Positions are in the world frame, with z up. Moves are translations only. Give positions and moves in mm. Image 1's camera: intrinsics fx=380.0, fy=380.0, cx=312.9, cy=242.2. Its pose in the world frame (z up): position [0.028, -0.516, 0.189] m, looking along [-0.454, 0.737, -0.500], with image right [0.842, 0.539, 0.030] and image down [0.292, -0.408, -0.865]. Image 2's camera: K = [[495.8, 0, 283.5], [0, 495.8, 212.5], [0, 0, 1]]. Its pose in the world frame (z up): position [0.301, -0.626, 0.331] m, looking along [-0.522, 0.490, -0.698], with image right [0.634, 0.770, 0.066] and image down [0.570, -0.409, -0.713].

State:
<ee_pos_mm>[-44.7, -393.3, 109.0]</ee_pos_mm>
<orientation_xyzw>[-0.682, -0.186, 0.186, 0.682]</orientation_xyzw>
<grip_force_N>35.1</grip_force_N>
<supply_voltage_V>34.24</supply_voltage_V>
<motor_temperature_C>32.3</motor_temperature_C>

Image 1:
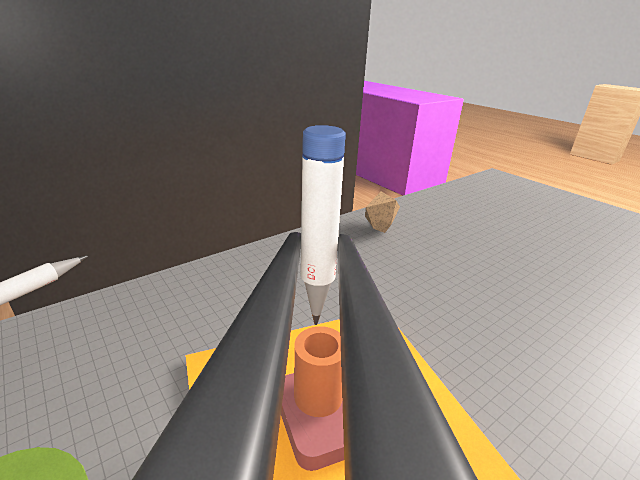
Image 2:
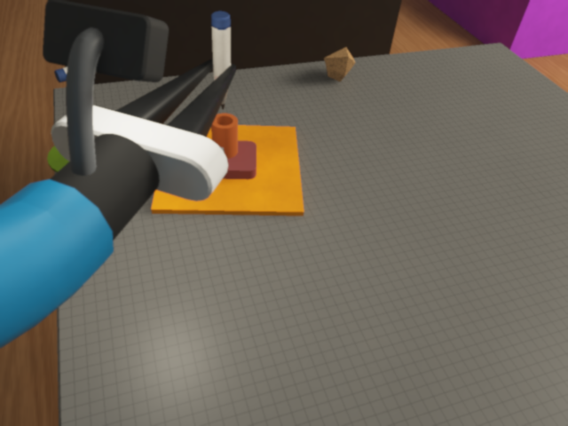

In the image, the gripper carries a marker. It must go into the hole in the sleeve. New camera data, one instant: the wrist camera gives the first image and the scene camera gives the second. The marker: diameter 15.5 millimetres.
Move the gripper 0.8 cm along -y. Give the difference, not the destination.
[0.0, -8.0, 0.0]
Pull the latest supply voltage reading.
34.24 V
